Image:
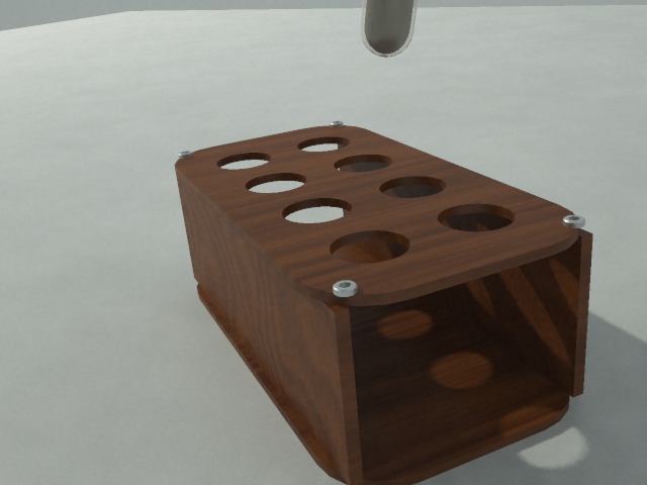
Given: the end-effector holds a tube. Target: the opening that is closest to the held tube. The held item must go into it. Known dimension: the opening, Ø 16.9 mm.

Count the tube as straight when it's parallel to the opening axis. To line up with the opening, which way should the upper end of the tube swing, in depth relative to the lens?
Away from the lens
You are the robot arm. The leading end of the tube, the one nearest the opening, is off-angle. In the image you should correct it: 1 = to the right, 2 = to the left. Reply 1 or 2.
1
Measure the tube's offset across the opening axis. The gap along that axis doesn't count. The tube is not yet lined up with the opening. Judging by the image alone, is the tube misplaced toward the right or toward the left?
Toward the right
